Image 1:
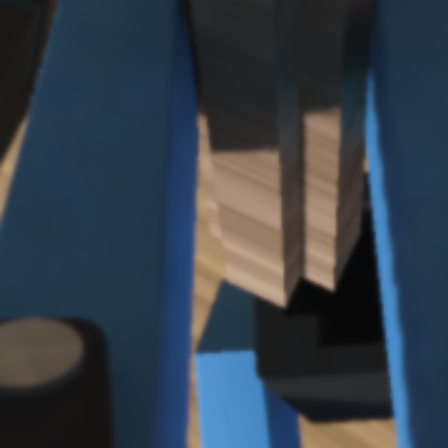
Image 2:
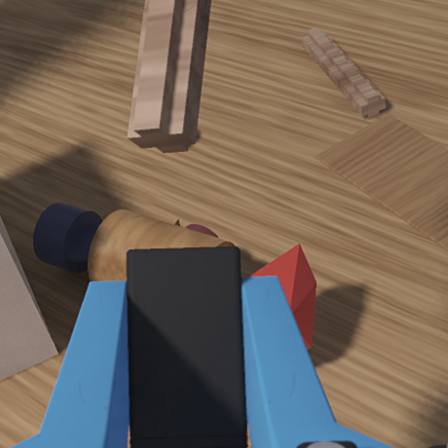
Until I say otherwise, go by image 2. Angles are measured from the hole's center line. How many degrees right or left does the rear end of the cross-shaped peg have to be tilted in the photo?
8° left.

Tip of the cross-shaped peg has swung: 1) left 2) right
1

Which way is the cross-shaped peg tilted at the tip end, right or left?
Left

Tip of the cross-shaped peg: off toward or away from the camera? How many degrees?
Toward, 5°

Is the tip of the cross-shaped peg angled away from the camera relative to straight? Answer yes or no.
no

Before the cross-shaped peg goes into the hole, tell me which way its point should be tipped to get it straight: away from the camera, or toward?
Away

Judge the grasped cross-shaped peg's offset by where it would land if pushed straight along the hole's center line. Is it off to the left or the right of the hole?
left
